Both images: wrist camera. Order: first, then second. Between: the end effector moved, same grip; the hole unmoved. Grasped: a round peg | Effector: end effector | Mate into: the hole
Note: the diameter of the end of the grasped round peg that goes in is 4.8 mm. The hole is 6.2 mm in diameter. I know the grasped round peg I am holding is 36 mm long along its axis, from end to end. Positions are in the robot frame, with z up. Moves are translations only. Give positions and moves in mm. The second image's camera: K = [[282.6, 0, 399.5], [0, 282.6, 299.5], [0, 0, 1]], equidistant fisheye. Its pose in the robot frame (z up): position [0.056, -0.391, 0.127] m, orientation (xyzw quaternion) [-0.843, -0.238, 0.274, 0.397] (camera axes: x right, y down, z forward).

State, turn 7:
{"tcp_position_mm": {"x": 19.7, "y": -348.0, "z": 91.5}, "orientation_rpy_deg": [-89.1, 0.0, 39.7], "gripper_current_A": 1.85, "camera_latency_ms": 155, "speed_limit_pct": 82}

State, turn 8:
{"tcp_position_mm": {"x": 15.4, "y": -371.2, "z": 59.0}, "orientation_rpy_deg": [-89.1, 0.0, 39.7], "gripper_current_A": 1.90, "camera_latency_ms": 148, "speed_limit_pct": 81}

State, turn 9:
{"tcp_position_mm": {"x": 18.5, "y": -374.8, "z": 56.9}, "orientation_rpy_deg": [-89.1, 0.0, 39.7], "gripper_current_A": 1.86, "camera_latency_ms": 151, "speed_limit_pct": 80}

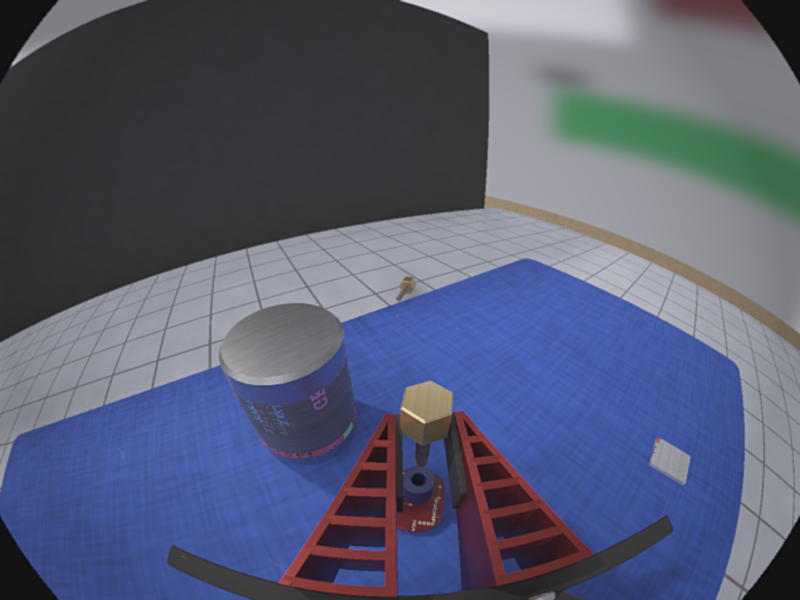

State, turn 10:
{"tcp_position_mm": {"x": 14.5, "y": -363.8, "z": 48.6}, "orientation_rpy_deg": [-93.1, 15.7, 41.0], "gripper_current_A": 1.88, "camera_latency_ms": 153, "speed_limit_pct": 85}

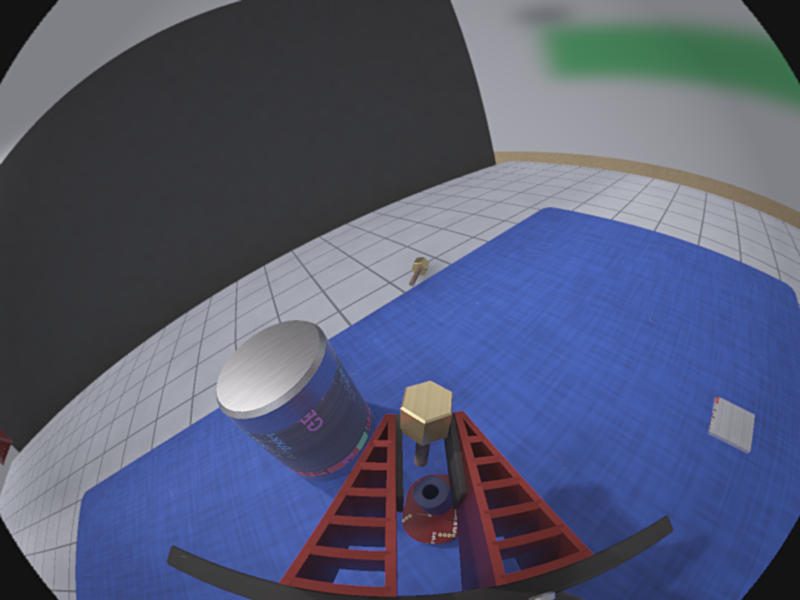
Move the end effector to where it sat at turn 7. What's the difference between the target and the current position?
{"x": 5.2, "y": 15.8, "z": 42.9}
